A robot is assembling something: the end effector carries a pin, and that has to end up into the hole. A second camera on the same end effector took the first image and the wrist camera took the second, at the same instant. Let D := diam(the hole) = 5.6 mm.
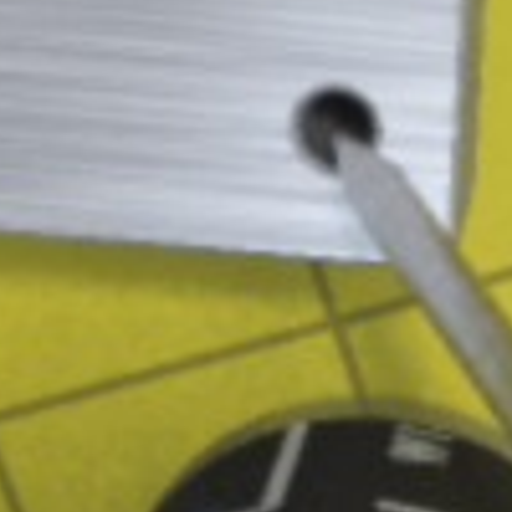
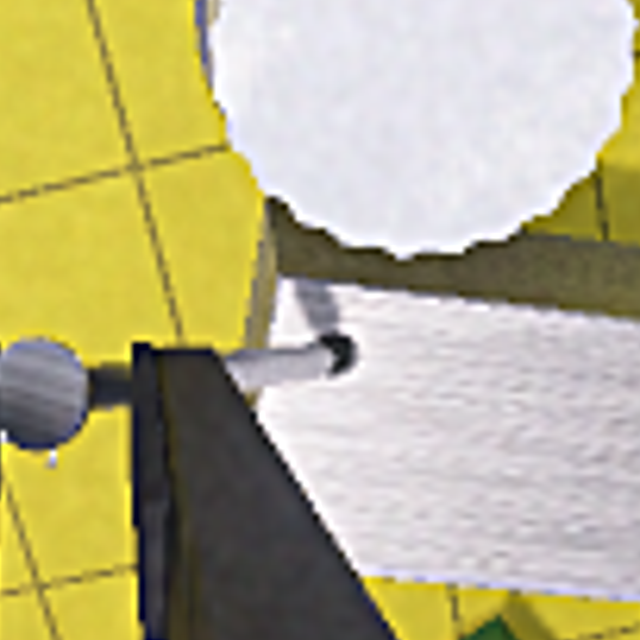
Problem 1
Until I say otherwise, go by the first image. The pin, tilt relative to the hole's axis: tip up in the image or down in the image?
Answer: Up
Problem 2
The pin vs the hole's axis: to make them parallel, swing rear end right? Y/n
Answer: No
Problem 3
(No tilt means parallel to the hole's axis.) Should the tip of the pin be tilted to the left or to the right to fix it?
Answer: The tip should be tilted to the right.
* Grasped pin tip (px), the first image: [337, 134]
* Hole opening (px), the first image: [335, 130]
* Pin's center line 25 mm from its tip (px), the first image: [479, 334]
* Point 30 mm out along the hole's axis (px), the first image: [285, 242]
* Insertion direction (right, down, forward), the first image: [-0.05, -0.40, 0.92]
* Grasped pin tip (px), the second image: [333, 359]
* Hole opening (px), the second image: [334, 355]
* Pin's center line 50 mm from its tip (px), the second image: [166, 379]
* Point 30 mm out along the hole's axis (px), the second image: [357, 472]
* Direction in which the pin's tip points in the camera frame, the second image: [0.48, -0.05, 0.87]
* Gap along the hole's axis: 1.2 mm
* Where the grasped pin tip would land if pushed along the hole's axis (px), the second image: [332, 354]
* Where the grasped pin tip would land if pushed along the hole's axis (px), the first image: [339, 130]
